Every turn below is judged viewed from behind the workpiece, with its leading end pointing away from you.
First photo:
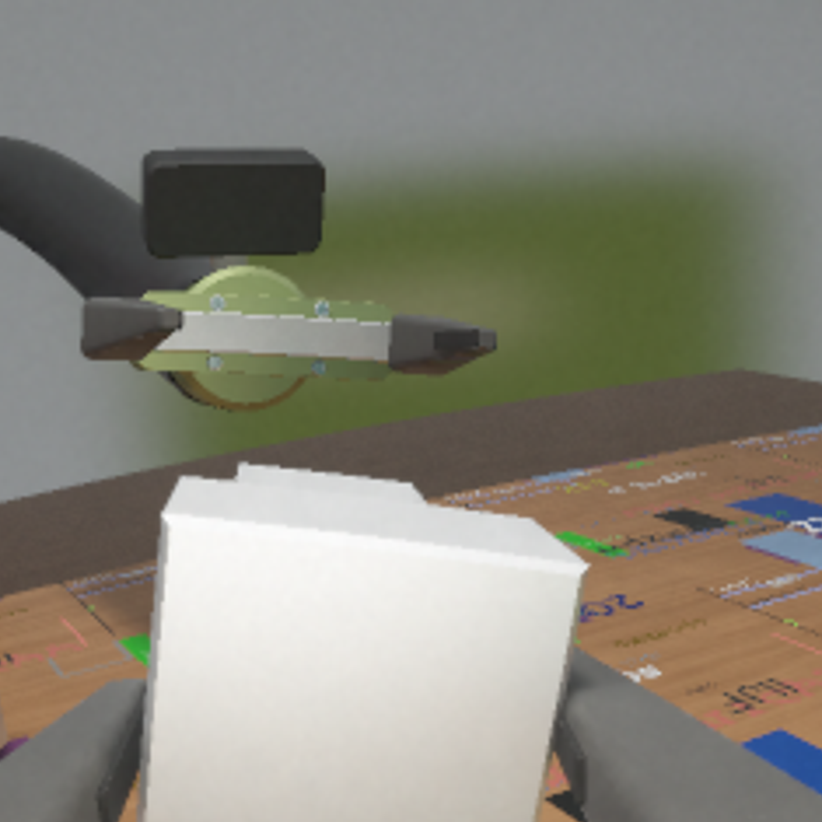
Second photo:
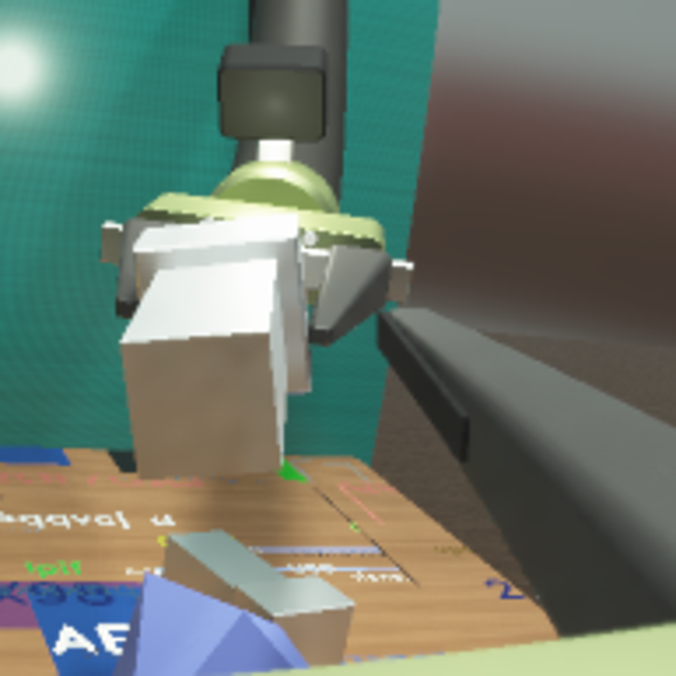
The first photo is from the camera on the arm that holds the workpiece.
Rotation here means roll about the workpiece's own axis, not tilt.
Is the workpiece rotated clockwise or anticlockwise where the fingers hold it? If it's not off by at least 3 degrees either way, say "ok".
clockwise
